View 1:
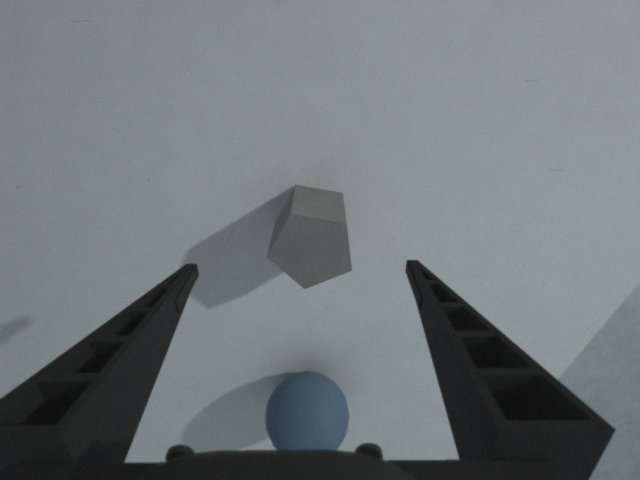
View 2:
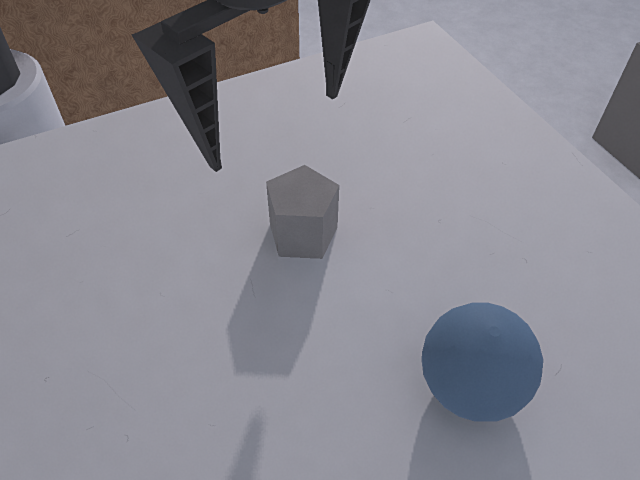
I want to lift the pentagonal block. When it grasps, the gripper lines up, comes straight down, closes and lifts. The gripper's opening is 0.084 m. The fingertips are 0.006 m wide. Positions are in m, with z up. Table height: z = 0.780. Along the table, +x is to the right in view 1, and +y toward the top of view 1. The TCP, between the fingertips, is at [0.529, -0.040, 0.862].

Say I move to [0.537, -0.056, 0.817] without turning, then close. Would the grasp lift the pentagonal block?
Yes.

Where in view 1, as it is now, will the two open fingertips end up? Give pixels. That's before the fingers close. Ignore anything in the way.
[241, 248] and [401, 245]

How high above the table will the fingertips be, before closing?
0.037 m
